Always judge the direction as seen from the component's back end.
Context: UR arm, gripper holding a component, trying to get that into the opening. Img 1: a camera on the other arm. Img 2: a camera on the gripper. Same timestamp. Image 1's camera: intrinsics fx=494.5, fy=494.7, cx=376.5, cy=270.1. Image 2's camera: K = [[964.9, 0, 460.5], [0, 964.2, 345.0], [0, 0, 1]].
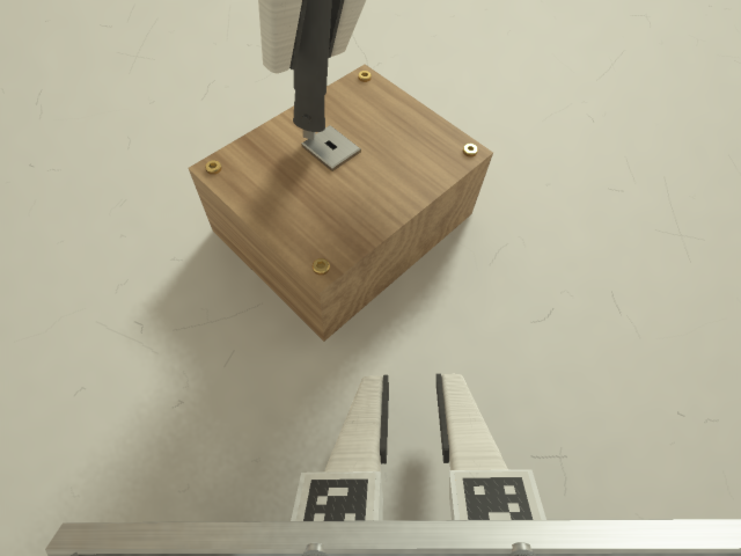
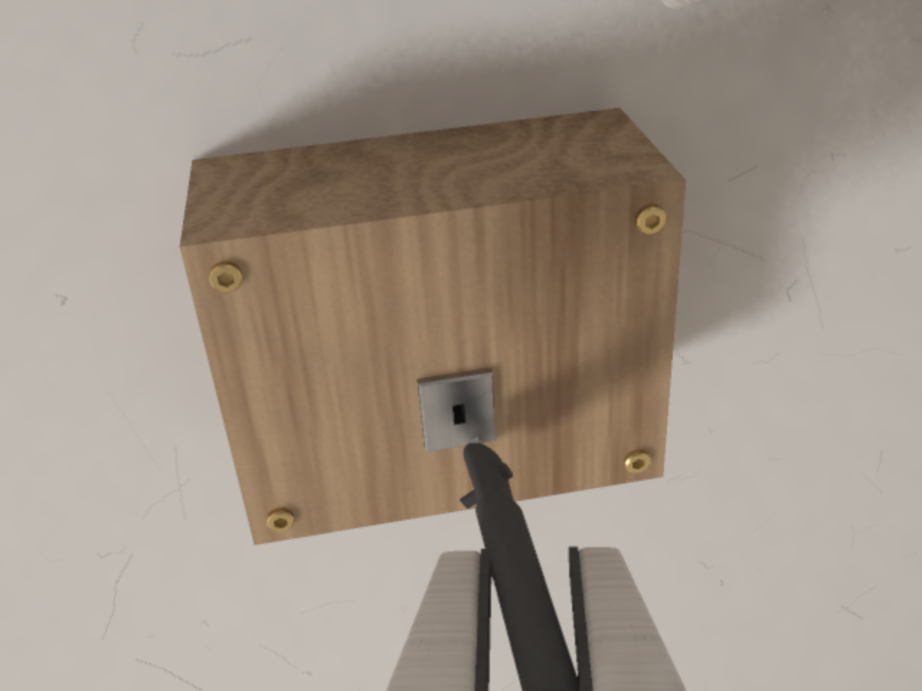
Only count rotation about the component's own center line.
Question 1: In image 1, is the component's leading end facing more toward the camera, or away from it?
Away

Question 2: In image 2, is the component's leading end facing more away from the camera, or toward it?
Away

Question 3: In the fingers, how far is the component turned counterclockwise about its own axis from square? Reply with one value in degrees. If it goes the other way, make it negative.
+31.6

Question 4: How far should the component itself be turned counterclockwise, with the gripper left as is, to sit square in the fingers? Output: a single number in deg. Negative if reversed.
-31.6
